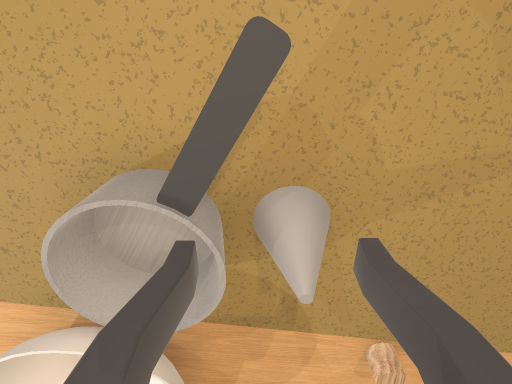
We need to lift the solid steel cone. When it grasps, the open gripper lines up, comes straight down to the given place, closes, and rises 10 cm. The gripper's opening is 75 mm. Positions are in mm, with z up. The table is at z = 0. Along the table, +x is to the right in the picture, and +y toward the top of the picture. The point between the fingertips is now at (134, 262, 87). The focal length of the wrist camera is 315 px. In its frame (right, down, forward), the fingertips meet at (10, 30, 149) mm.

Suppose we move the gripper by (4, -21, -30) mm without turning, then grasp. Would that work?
No.
